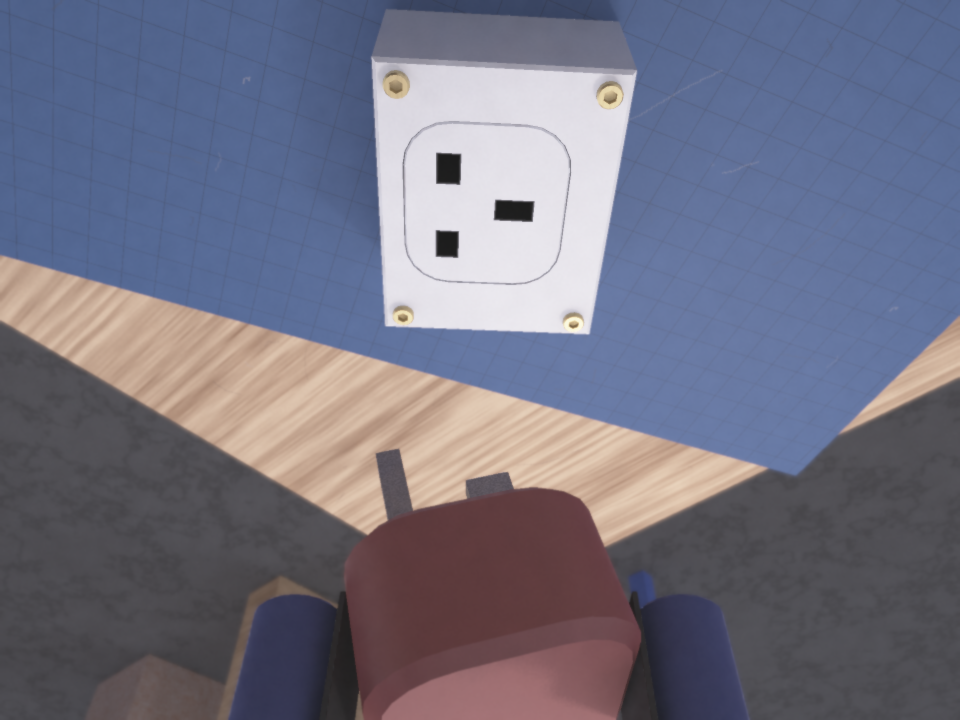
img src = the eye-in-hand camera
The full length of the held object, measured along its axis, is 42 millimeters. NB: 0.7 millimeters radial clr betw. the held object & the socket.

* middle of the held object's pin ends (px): (446, 488)
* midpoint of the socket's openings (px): (484, 209)
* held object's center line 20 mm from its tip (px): (471, 585)
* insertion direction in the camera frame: [0.00, -0.67, 0.74]
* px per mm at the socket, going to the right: 3.9
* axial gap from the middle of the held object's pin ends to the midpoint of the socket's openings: 84.4 mm
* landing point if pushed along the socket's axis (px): (459, 234)
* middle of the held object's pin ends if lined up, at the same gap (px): (483, 462)

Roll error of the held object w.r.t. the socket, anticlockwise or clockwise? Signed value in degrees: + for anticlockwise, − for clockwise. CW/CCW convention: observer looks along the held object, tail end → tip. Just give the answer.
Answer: 2.9

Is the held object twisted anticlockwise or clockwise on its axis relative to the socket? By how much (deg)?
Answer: 2.9 degrees anticlockwise

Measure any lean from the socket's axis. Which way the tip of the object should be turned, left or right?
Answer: It should be turned to the right.

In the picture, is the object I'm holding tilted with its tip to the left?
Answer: Yes

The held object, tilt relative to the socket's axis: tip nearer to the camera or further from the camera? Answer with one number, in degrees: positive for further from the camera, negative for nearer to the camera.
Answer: -1.1

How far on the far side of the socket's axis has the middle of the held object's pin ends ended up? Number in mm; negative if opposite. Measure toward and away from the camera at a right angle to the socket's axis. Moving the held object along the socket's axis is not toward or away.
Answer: 7.6

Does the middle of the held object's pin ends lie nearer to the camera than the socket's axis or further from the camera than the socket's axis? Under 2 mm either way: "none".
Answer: further
